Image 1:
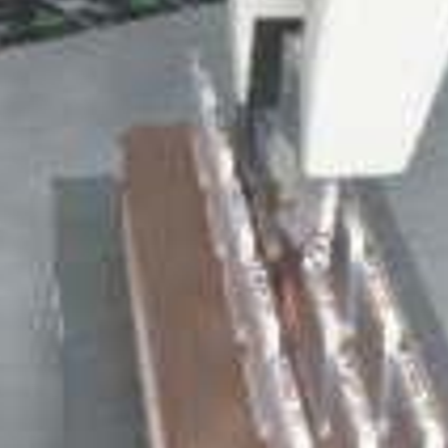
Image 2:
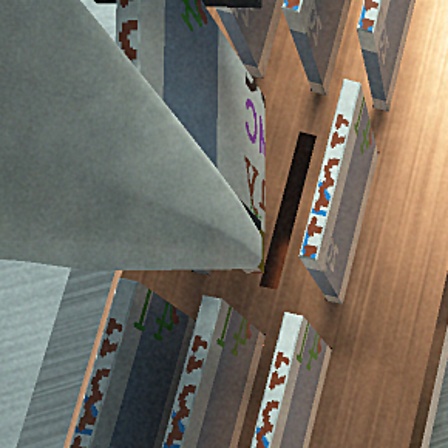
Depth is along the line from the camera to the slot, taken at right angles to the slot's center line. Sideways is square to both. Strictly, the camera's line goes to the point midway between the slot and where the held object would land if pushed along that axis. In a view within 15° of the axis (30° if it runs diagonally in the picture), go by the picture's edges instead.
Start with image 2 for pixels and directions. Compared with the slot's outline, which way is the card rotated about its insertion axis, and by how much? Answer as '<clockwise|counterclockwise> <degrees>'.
counterclockwise 13

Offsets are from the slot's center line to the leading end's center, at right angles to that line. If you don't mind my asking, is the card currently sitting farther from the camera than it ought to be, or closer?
closer

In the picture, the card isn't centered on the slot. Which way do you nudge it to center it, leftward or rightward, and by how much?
Rightward, 2 mm

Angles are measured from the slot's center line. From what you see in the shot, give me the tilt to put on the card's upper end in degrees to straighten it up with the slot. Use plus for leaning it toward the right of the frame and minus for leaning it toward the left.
4°
